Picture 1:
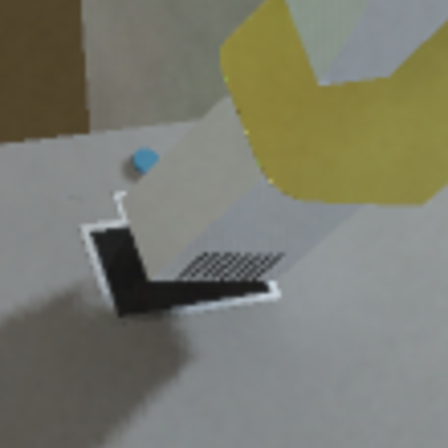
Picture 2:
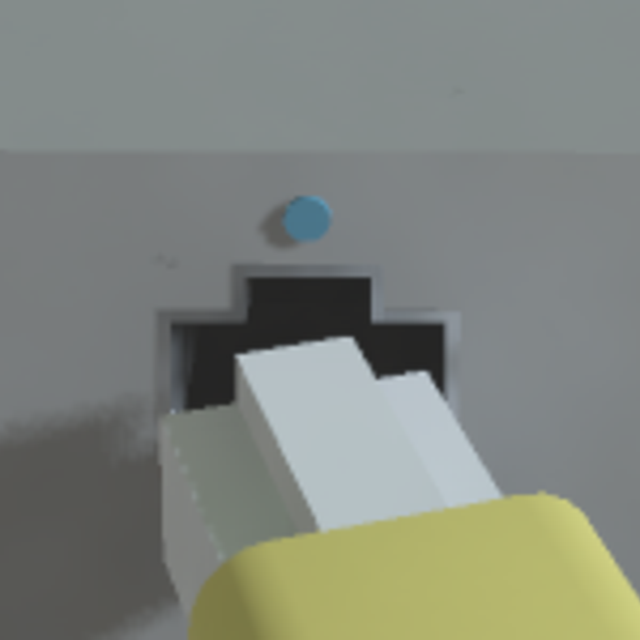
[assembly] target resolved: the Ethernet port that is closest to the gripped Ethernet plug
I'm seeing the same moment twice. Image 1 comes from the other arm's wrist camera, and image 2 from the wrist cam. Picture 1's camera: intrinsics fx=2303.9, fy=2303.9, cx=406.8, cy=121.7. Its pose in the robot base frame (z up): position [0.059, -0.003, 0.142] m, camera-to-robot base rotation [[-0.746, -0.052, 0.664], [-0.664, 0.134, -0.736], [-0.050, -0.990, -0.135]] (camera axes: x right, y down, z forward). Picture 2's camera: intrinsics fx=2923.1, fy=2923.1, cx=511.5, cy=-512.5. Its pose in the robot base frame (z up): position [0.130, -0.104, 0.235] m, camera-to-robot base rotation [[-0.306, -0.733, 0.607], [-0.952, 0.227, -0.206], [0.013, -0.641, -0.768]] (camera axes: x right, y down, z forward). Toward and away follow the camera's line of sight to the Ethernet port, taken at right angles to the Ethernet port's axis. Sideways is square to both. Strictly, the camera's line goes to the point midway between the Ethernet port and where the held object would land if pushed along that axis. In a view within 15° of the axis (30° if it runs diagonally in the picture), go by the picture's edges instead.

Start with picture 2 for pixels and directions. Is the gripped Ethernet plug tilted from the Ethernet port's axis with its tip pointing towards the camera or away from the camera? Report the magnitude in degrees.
2° away

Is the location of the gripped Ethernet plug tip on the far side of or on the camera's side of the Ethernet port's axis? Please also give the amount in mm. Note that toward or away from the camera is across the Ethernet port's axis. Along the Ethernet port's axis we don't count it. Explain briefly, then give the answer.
Picture 2: tip at x=294, y=461, Ethernet port at x=308, y=395
Picture 1: tip at x=196, y=242, Ethernet port at x=181, y=262
Let g be the gap along the axis, d the offset away from picture 2's camera, and s the offset to the right in picture 2
s ≈ -0.3 mm
In picture 2 it looks 2.7 mm out along the axis: 0.5 g + 0.87 d = 2.7
In picture 1 it looks 1.8 mm out along the axis: 0.57 g - 0.64 d + 0.52 s = 1.8
Solving: g = 4.2 mm, d = 0.7 mm
=> 0.7 mm to the far side

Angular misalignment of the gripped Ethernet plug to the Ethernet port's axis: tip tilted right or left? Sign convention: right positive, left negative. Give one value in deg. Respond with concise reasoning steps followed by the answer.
Tip at x=294, y=461
10 mm back along its center line: x=357, y=590
If it were straight, that would be at x=278, y=598
The difference has a component of 78.1 px right
At about 25.41 px/mm, that's 78.1 / 25.41 = 3.1 mm
Its tail end leans asin(3.1 / 10) = 18° that way, so its tip points left
=> -18

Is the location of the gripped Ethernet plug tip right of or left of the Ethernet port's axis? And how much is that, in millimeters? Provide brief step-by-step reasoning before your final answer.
Tip at x=294, y=461, Ethernet port at x=308, y=395
Gap along the axis ≈ 4.2 mm
Pushed straight in, it lands at x=300, y=409
Its miss has a component of 6.8 px left
Scale that way ≈ 22.75 px/mm
Offset = 6.8 / 22.75 = 0.3 mm
=> 0.3 mm left

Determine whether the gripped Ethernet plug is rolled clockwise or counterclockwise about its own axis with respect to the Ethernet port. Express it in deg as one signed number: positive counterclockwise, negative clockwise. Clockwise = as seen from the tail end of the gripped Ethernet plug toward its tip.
1
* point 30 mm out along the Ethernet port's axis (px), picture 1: x=323, y=27
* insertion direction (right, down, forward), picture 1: [-0.37, 0.54, 0.76]
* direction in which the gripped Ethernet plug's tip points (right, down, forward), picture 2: [-0.32, -0.20, 0.93]
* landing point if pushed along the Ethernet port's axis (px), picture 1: x=179, y=271
